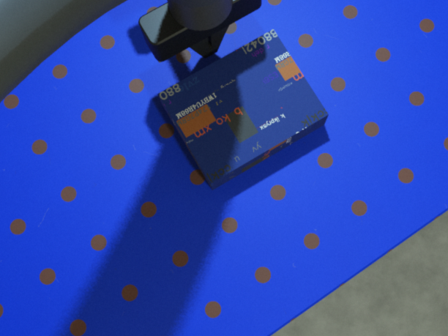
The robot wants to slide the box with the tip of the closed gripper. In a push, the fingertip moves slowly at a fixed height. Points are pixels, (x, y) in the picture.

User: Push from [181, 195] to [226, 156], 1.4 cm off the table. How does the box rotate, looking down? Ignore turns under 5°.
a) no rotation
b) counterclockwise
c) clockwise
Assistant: b
